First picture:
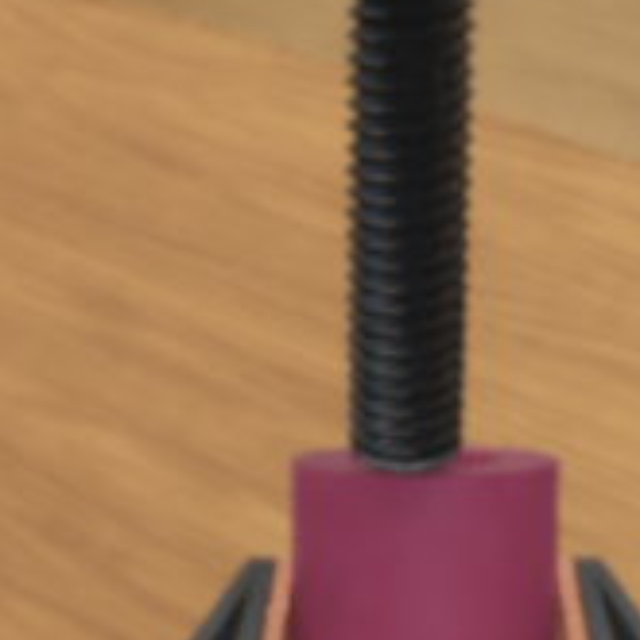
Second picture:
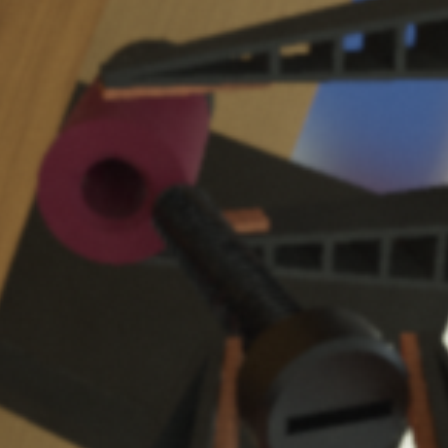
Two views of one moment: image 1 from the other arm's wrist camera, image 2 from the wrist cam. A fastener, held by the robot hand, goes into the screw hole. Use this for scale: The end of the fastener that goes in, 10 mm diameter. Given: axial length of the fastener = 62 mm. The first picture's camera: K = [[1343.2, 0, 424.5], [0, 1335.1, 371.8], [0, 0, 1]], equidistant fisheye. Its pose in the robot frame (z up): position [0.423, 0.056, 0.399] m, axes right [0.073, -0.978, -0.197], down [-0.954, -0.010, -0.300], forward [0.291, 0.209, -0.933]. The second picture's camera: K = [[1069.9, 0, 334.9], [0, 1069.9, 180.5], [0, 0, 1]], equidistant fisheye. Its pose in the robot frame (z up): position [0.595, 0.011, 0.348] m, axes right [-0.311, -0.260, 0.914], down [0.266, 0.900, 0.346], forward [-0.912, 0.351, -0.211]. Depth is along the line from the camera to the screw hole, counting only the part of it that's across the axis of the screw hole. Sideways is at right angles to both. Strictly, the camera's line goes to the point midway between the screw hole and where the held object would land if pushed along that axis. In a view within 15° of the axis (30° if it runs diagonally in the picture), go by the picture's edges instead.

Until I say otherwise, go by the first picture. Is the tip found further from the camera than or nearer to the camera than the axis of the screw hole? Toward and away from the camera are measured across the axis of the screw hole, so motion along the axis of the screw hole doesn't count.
nearer
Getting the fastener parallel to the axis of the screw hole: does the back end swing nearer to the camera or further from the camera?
further
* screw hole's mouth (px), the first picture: (425, 458)
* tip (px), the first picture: (406, 447)
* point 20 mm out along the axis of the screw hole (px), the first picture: (425, 245)
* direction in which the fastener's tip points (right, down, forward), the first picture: [-0.02, 0.90, 0.43]
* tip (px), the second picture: (179, 210)
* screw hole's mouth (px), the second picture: (111, 193)
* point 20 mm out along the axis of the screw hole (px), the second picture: (88, 246)
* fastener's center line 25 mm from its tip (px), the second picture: (229, 276)
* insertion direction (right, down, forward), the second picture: [-0.02, -0.37, 0.93]
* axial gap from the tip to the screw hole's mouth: 2.3 mm
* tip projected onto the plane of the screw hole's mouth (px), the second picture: (180, 205)
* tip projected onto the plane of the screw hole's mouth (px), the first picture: (406, 473)
